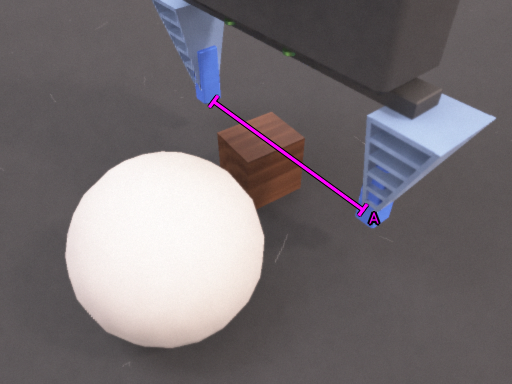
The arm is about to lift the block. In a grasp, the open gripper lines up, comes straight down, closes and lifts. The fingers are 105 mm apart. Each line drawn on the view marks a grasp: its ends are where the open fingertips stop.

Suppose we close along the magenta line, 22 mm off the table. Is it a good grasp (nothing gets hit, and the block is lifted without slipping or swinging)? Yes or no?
Yes
